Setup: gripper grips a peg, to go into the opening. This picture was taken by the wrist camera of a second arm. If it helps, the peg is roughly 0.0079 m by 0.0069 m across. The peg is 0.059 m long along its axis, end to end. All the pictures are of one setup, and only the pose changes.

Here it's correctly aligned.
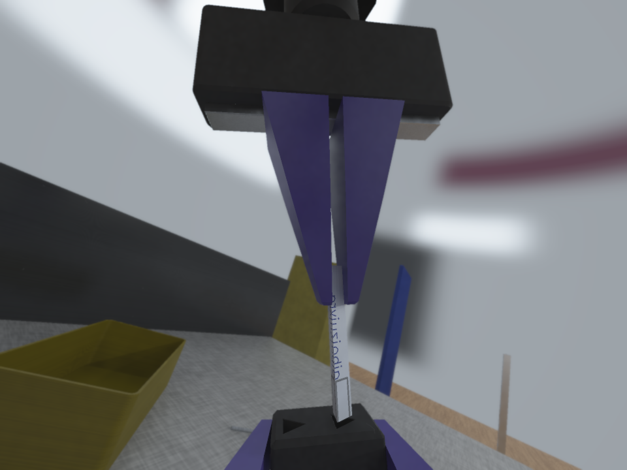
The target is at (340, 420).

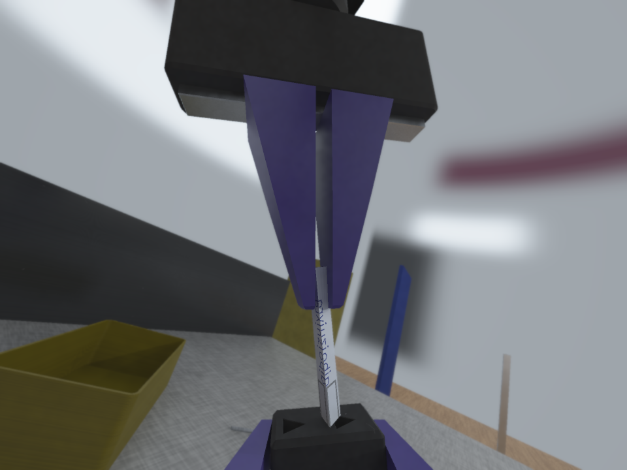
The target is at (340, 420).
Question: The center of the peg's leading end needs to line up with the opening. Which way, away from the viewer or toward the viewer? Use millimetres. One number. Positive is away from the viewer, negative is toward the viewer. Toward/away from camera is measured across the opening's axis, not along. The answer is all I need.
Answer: 1
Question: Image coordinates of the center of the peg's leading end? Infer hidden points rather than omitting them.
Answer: (330, 419)

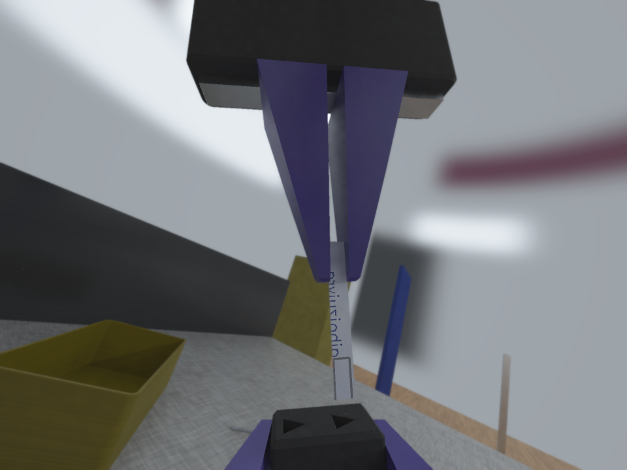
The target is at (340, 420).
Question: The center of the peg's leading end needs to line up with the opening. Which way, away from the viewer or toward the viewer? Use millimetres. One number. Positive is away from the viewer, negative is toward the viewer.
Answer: 6
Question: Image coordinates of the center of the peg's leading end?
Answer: (343, 396)

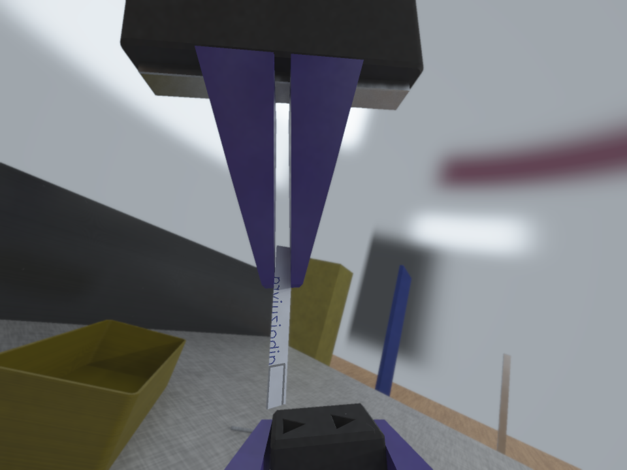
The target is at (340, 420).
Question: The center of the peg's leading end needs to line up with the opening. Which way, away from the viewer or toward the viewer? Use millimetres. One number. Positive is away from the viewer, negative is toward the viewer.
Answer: 7
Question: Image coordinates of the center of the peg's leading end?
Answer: (273, 404)

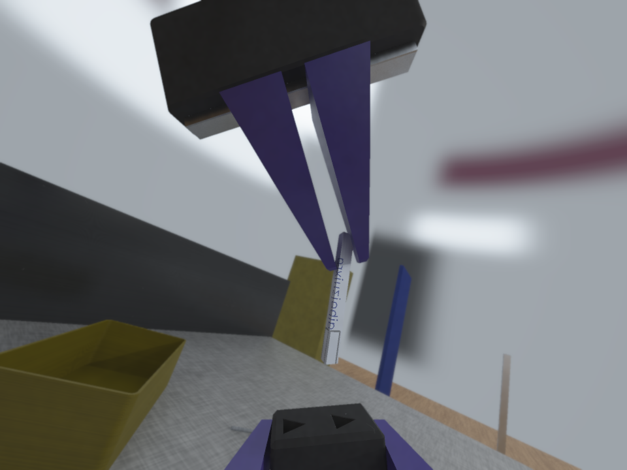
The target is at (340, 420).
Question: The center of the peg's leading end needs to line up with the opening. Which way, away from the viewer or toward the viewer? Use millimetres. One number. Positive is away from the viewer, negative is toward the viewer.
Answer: -7
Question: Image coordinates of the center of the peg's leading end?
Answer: (327, 362)

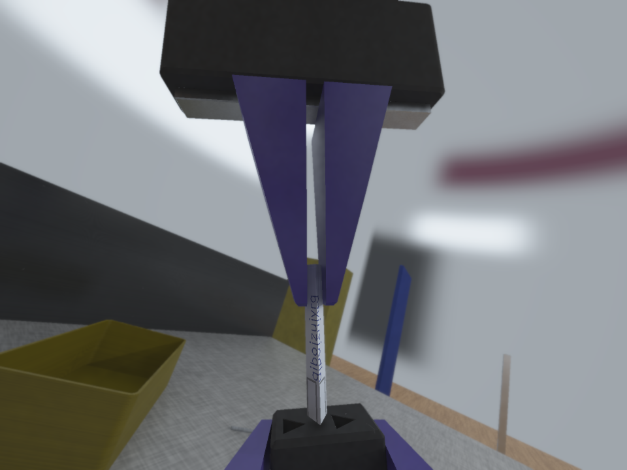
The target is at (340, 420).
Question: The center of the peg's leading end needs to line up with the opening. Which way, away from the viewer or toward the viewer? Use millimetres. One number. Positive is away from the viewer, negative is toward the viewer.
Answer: 2
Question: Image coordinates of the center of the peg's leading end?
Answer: (318, 417)

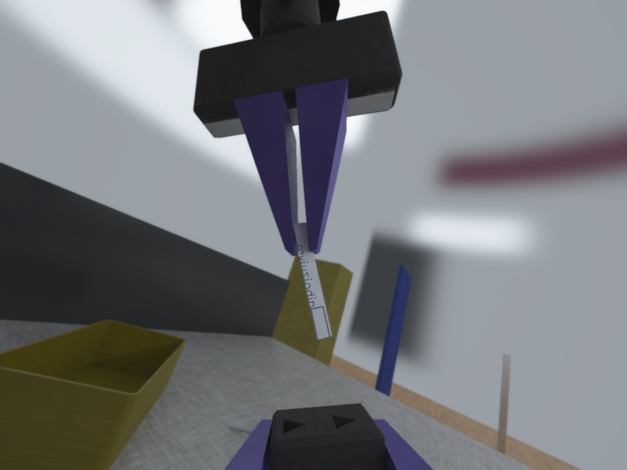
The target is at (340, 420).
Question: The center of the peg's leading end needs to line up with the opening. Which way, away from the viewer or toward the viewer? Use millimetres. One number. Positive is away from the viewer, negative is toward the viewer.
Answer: -11
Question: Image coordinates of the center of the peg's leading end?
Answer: (322, 337)

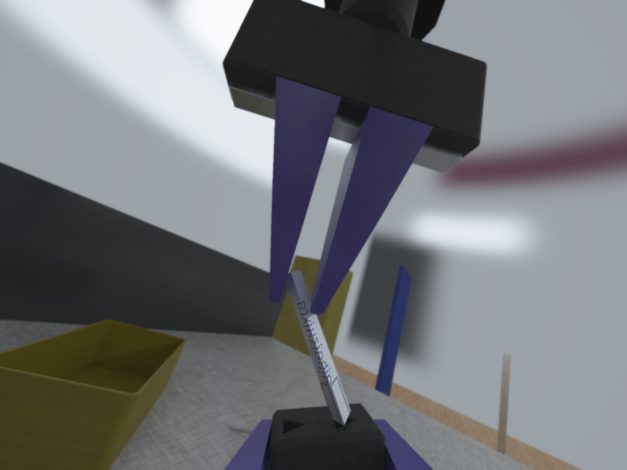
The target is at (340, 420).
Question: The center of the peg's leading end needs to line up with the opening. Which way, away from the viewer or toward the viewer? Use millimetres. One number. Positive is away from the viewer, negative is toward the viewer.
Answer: 2
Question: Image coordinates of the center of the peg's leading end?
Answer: (342, 418)
